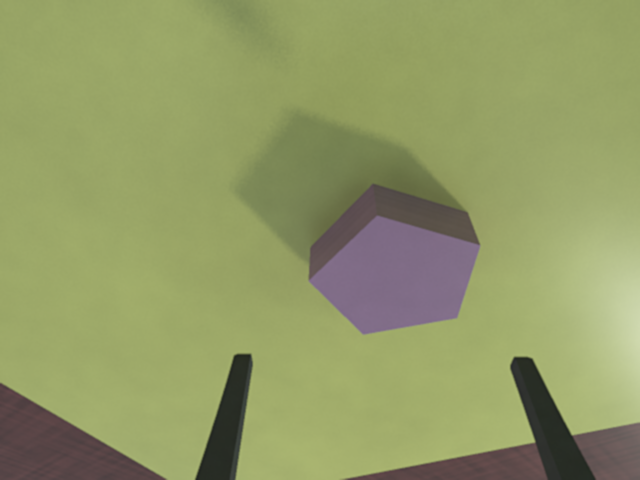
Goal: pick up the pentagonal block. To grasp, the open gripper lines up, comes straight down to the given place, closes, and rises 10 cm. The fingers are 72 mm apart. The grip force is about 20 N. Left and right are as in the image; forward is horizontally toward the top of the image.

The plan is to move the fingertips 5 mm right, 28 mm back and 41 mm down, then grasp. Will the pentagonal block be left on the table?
Yes

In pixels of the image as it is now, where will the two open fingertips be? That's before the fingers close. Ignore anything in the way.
(285, 311) and (472, 313)

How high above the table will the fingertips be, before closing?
6 mm

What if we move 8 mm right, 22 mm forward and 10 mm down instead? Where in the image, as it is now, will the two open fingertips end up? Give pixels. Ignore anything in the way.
(278, 276) and (553, 278)

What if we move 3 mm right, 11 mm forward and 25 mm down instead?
(270, 266) and (507, 268)

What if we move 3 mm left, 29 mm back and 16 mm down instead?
(257, 369) and (465, 372)

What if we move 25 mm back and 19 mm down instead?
(266, 354) and (475, 356)

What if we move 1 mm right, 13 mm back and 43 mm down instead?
(275, 282) and (470, 283)

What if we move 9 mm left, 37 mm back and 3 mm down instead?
(236, 414) and (450, 417)

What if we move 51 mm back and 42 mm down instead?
(277, 345) and (447, 346)
